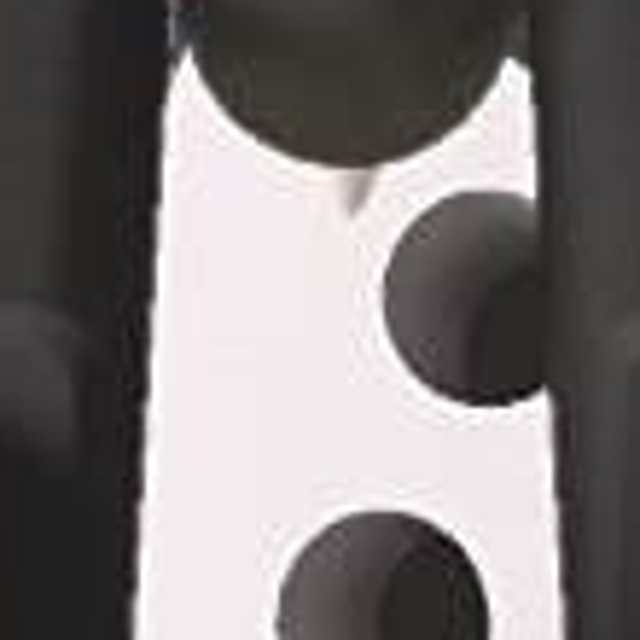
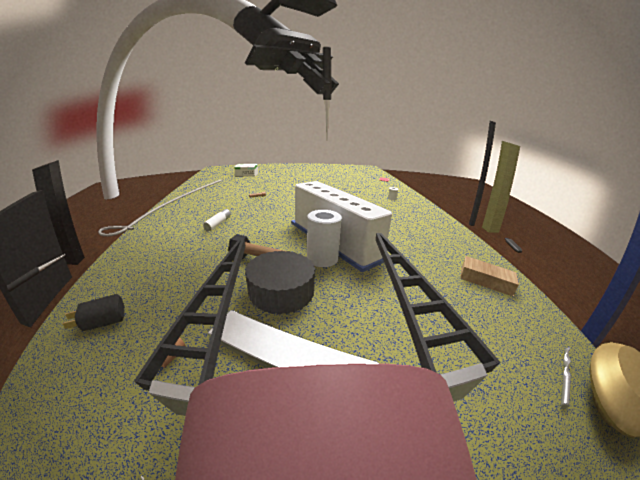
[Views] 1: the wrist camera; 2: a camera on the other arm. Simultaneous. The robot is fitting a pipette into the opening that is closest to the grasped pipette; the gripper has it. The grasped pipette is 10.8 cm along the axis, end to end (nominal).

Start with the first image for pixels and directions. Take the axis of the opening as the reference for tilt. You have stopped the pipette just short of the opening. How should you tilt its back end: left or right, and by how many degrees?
Left, 7°

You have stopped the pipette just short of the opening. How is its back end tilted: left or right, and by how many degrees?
Right, 7°

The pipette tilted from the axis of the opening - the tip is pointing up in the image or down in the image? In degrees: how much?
1° down

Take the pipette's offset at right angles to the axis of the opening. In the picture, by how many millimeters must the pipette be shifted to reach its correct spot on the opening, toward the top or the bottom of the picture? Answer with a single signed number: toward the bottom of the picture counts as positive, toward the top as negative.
-1 mm

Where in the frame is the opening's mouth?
[487, 297]

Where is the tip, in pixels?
[349, 203]

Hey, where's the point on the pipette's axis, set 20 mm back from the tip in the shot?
[349, 133]

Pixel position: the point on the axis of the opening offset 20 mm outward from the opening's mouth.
[449, 265]

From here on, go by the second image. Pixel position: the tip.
[327, 140]

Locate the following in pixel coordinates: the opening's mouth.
[325, 191]

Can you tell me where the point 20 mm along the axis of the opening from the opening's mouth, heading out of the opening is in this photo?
[326, 175]

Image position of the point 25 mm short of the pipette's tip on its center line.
[327, 119]

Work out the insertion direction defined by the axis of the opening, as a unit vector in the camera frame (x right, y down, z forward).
[-0.04, 0.89, 0.46]

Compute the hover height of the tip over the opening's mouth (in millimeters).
60

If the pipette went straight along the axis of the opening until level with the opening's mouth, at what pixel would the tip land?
[324, 191]

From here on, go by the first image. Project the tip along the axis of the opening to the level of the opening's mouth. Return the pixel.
[488, 314]

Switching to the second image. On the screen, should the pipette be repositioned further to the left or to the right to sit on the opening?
It should be repositioned further to the right.

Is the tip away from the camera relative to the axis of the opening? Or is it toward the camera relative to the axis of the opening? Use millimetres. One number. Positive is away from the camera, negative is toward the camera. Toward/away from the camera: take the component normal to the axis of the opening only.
0

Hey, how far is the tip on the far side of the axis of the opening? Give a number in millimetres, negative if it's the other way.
0
